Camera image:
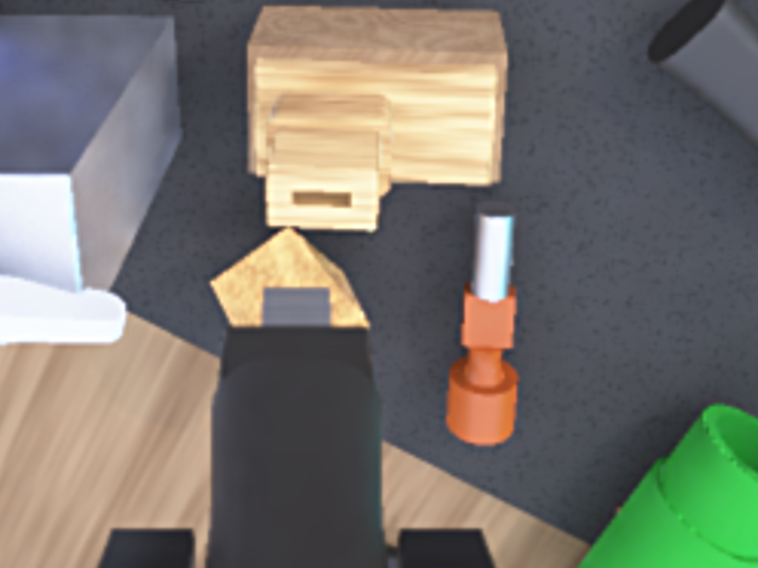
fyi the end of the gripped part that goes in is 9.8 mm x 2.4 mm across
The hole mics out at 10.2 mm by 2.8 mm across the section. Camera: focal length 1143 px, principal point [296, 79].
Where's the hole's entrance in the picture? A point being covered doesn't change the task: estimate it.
[321, 198]
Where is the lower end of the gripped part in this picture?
[296, 294]
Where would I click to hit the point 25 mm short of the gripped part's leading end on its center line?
[296, 390]
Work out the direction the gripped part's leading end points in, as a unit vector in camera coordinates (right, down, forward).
[0.00, -0.30, 0.95]
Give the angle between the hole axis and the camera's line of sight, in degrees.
27
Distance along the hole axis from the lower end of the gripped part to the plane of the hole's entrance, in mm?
29.7 mm
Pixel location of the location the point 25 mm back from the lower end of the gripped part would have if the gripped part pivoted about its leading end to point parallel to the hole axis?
[276, 400]
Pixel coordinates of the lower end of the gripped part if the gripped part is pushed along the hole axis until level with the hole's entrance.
[313, 201]
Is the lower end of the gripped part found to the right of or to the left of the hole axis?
left
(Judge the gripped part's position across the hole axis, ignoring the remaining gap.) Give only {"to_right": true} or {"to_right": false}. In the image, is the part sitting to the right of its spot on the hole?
{"to_right": false}
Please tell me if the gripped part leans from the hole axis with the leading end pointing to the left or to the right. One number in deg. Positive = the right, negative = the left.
-5
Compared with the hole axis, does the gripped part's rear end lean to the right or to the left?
right
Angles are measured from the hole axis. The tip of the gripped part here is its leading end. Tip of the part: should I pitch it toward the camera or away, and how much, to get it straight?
Toward, 4°
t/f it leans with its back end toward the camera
true
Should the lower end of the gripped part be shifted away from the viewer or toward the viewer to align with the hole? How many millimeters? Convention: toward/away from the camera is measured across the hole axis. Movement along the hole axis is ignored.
0.8 mm toward
